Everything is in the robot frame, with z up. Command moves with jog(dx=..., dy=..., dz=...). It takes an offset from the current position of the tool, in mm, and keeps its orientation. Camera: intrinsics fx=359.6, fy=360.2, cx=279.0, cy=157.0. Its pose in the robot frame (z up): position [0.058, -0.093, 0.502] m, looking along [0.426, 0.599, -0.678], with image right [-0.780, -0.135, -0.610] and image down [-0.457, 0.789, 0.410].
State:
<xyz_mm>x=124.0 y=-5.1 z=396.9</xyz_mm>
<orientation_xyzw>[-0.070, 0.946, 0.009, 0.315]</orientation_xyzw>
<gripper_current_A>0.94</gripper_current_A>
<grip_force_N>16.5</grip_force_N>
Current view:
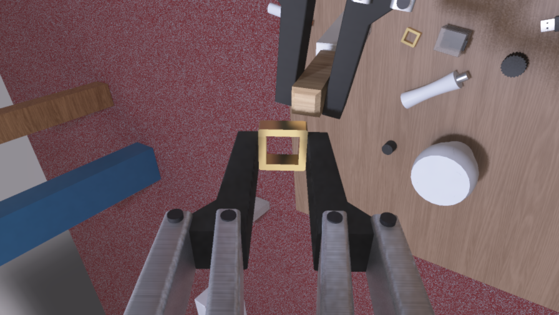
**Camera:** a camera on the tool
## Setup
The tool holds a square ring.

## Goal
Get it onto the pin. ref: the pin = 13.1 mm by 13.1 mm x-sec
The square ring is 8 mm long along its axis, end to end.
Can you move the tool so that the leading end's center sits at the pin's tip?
jog(dx=0.8, dy=-12.7, dz=-13.9)
